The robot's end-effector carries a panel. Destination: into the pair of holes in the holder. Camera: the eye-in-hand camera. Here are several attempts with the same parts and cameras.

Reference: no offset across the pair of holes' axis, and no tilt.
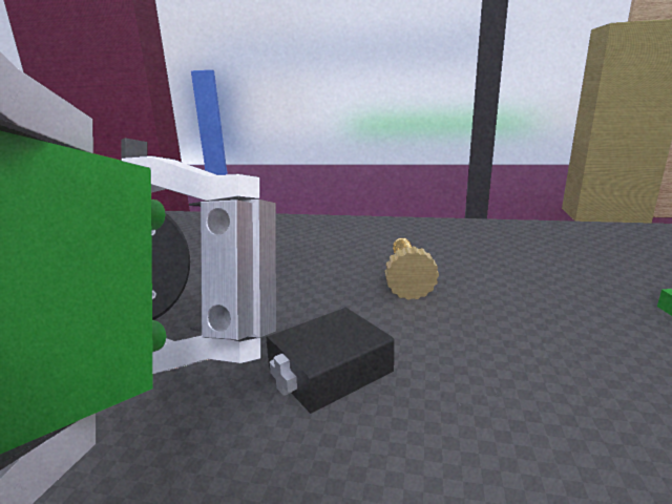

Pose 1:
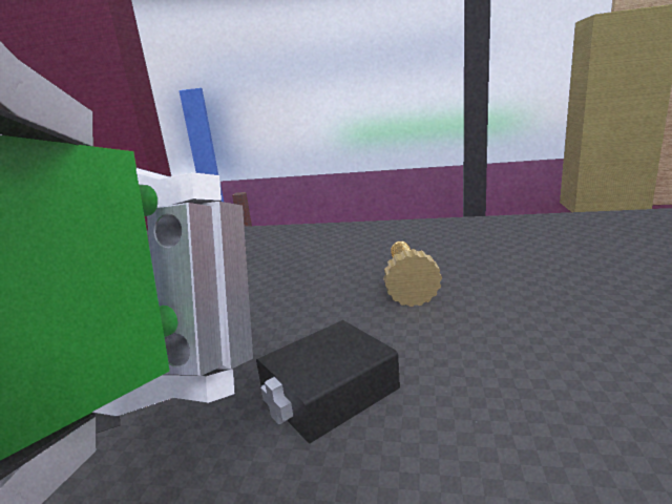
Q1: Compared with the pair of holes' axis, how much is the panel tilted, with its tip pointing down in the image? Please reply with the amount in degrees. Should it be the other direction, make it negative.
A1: -6
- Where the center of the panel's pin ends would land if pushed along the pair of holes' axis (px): (163,260)
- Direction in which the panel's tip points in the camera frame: [0.36, -0.12, 0.93]
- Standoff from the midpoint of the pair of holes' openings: 2.3 mm

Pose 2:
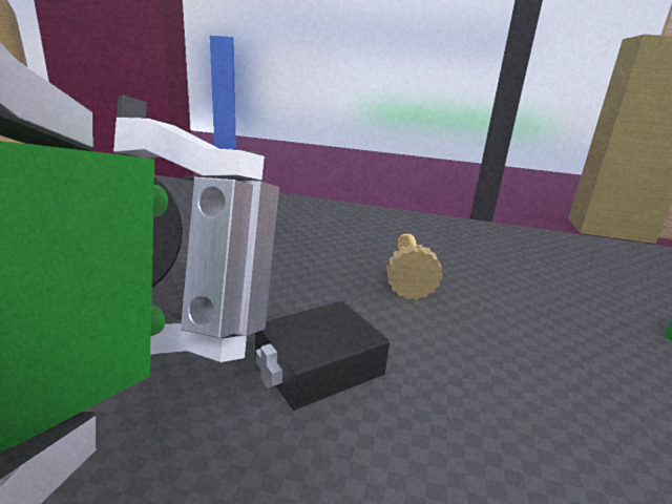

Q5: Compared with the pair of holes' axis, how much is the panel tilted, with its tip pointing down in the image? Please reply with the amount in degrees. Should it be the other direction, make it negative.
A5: -6
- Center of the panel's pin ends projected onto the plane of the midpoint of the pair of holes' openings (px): (188,259)
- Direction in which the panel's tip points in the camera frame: [0.34, -0.12, 0.93]
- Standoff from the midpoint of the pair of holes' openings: 14.0 mm

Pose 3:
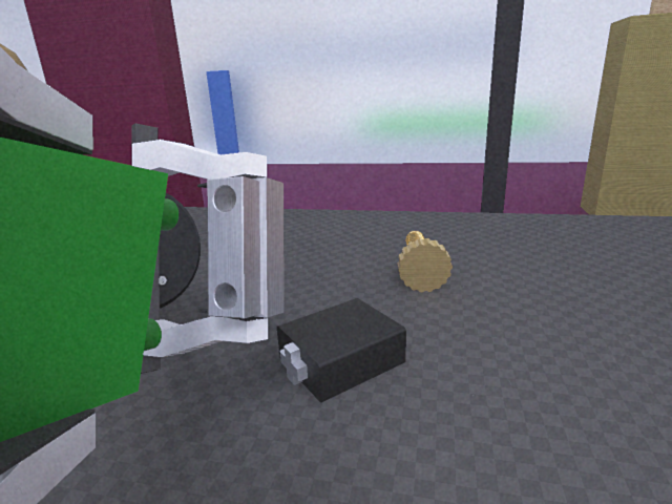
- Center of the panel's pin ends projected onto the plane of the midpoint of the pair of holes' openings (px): (224,269)
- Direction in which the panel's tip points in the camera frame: [0.39, -0.01, 0.92]
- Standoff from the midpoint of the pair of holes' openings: 29.4 mm

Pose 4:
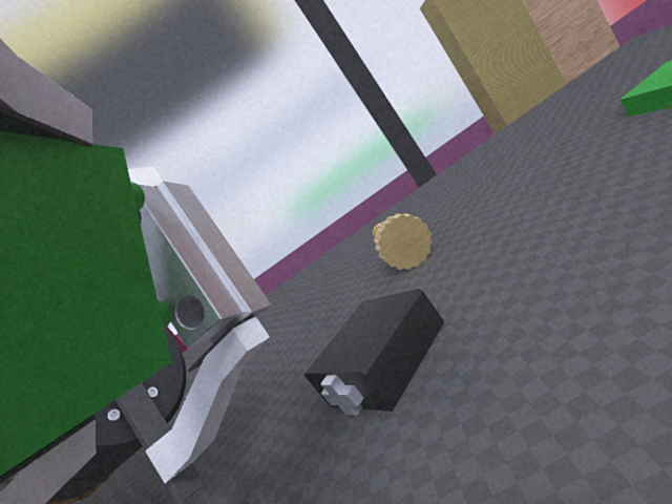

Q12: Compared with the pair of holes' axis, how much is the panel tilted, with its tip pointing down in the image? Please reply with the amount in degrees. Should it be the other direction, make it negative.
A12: -6
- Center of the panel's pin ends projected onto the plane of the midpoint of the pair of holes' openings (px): (153,256)
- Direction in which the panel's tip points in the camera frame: [0.22, -0.14, 0.97]
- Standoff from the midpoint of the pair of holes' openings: 2.7 mm
